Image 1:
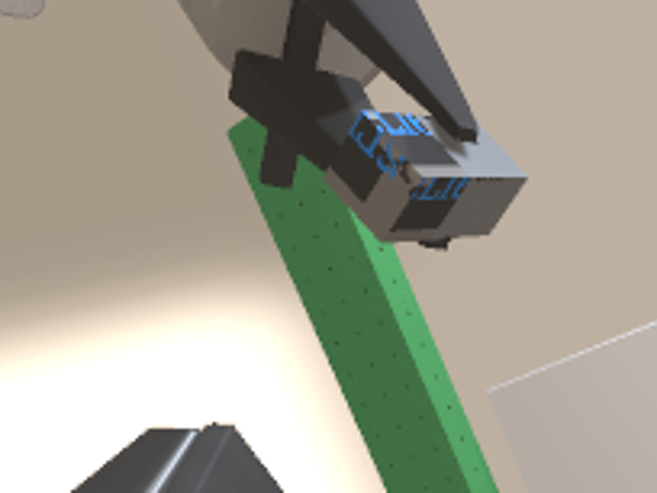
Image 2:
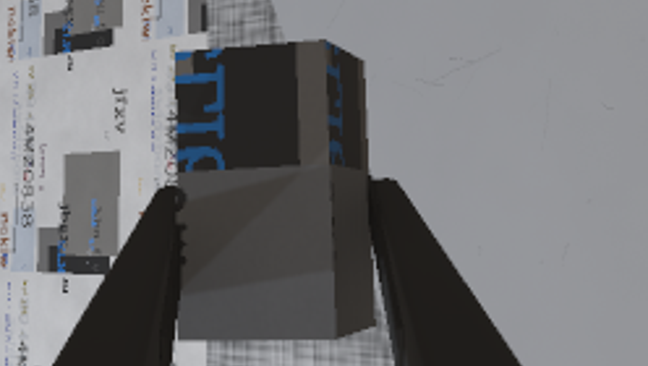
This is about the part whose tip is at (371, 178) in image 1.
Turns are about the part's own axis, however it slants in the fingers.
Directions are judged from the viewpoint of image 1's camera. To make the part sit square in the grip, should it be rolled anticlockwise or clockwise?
anticlockwise
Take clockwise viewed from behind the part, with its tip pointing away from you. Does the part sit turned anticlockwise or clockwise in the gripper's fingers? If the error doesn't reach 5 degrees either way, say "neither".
anticlockwise
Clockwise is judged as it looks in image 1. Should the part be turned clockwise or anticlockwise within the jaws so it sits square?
anticlockwise
